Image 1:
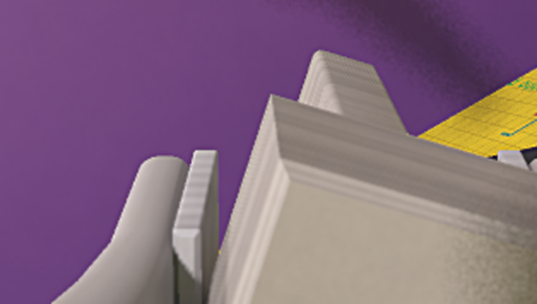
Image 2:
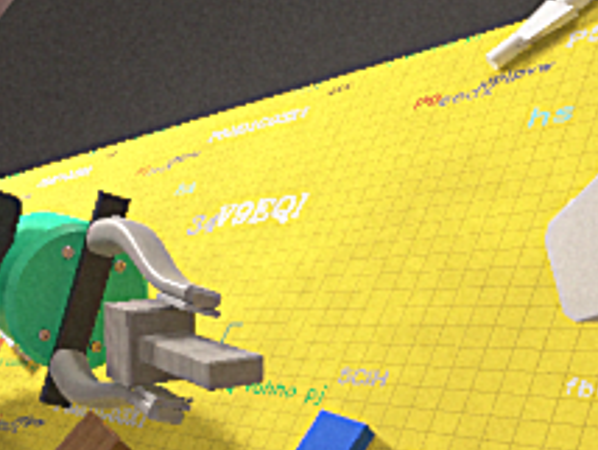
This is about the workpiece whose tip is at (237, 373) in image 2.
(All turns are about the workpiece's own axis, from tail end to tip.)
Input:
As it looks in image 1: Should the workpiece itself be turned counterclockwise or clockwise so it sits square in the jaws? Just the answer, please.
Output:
counterclockwise
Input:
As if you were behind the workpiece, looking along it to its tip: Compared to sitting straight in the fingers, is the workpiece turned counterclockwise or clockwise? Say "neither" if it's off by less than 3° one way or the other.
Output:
clockwise
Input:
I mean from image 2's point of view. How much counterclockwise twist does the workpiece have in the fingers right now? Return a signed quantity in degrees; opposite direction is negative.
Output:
18
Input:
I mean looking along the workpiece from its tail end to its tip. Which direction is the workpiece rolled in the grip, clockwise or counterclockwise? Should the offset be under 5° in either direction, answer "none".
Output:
clockwise
